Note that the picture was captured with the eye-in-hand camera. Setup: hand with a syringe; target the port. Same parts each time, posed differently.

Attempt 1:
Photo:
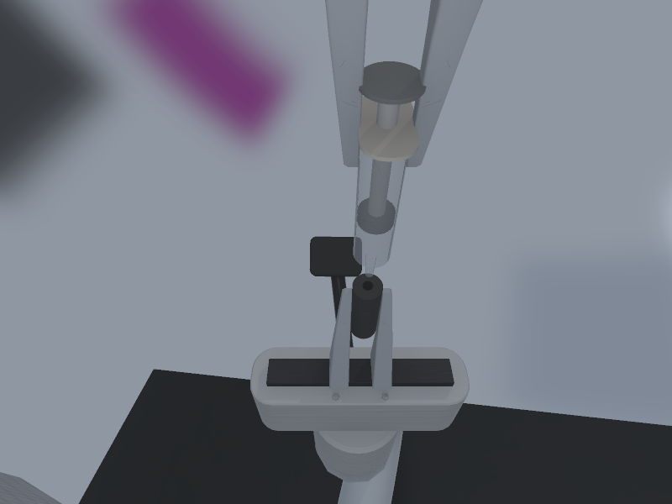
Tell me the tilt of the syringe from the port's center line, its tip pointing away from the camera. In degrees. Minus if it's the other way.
0.0
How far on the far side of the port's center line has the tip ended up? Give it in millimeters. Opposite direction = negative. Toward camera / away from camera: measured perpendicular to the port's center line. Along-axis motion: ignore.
0
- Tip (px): (369, 273)
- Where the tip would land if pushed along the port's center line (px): (367, 285)
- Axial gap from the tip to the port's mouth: 11 mm

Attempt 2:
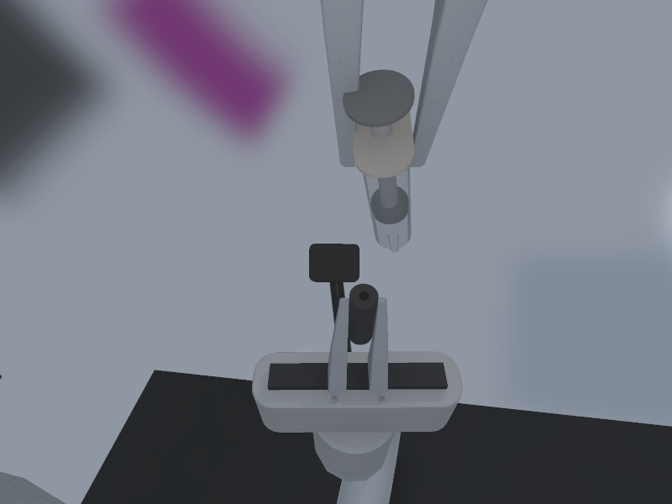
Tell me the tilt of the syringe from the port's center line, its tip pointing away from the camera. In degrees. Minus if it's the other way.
12.8
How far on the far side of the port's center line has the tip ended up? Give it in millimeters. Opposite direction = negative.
14
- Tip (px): (394, 249)
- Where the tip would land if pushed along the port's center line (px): (389, 277)
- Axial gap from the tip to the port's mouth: 27 mm

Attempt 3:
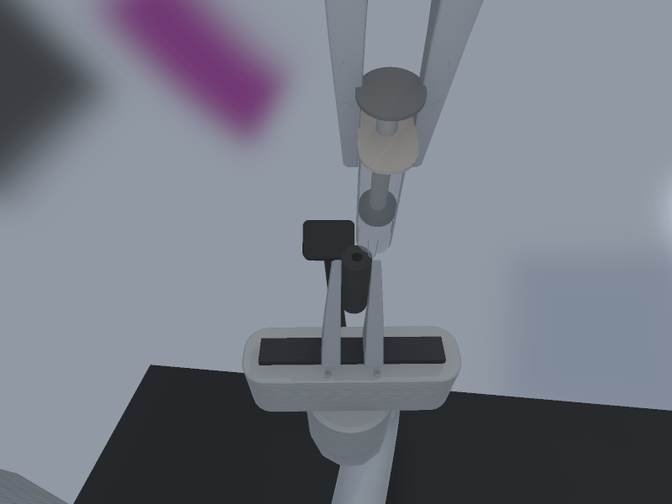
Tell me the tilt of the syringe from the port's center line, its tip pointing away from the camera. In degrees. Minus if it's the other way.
9.0
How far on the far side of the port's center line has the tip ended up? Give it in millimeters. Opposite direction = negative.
0
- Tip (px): (371, 254)
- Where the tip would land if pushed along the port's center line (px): (371, 258)
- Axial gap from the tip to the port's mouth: 3 mm

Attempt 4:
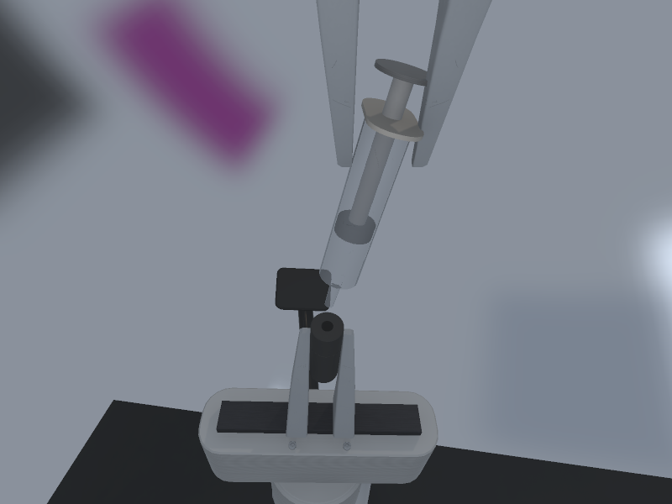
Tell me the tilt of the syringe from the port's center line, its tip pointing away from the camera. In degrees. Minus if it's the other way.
-13.8
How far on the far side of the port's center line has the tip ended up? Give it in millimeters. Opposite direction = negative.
4
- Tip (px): (328, 304)
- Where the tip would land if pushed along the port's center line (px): (327, 319)
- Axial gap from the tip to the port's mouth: 13 mm
